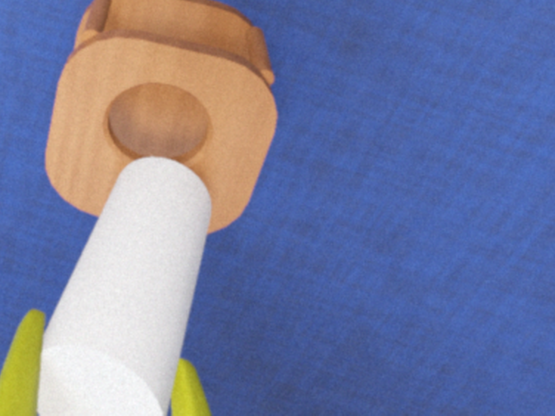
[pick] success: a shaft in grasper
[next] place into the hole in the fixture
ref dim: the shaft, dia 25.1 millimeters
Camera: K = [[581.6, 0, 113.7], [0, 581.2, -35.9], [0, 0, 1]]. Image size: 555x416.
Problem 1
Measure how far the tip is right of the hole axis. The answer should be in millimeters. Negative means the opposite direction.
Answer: 3
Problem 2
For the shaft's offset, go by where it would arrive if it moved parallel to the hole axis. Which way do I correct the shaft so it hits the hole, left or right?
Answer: left
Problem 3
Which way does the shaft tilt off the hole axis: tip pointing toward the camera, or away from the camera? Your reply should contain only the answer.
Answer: Away
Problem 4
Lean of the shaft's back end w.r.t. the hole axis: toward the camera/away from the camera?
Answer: Toward
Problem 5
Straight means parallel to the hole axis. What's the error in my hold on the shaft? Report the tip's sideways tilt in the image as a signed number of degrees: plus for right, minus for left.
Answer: 11°
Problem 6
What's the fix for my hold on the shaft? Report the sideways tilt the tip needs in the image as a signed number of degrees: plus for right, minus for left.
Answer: -11°
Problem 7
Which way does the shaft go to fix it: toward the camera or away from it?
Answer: Toward the camera, 18 mm.
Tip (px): (162, 199)
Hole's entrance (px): (157, 129)
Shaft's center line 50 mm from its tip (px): (99, 383)
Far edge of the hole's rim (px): (154, 169)
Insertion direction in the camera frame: [0.12, -0.38, 0.92]
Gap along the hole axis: 4 mm
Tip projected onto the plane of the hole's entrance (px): (163, 187)
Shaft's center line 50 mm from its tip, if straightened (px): (150, 409)
